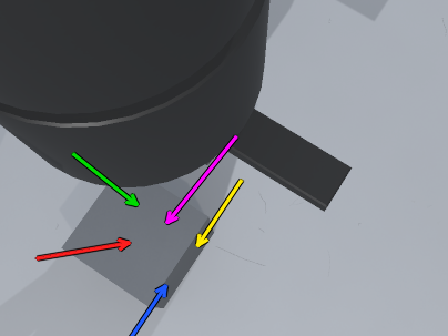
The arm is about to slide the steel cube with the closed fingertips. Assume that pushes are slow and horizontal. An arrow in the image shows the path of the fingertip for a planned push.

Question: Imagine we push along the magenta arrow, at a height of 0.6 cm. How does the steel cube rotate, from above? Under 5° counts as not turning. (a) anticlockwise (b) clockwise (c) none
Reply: c
